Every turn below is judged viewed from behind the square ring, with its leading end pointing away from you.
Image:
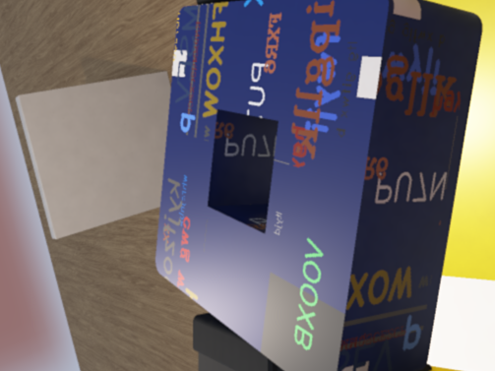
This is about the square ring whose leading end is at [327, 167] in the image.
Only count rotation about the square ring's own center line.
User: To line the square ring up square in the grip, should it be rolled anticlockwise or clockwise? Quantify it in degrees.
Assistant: anticlockwise, 10°
